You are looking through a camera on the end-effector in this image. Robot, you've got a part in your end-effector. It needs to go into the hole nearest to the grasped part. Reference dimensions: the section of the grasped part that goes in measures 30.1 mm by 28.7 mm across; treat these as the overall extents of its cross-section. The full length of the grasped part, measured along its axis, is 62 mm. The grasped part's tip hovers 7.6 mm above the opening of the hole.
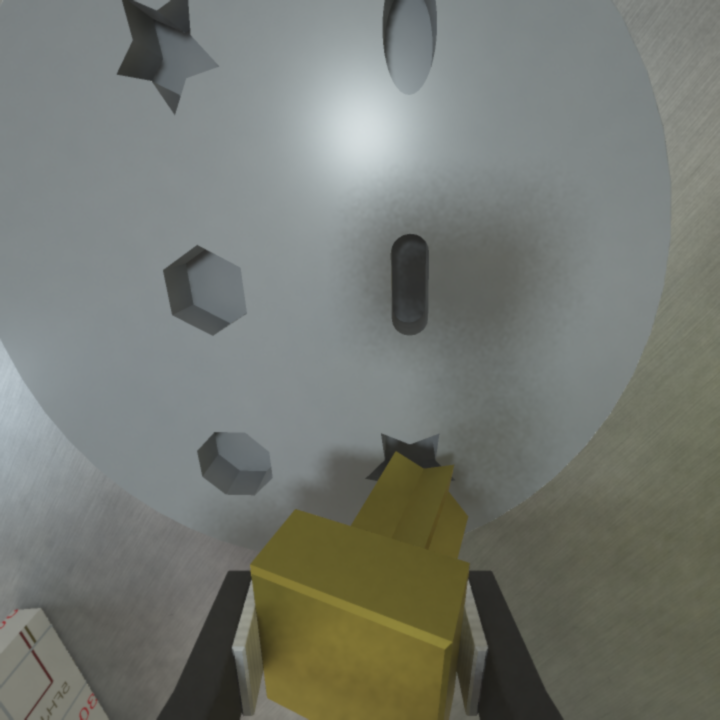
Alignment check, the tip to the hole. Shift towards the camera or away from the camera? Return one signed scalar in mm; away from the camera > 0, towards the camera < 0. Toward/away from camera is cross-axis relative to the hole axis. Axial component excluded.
-3.3

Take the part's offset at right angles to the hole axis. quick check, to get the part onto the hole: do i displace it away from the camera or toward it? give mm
toward the camera, 3.3 mm

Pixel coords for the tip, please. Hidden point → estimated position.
(423, 489)

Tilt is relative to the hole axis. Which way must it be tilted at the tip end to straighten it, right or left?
left

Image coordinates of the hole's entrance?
(410, 467)

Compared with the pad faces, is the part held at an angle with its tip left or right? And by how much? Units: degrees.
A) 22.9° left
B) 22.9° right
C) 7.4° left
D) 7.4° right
B

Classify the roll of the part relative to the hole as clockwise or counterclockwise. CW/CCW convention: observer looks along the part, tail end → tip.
clockwise

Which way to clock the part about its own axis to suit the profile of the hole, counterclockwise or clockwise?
counterclockwise

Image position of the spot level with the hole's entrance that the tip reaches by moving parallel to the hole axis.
(422, 475)

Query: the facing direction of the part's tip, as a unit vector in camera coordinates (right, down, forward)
[0.39, -0.33, 0.86]
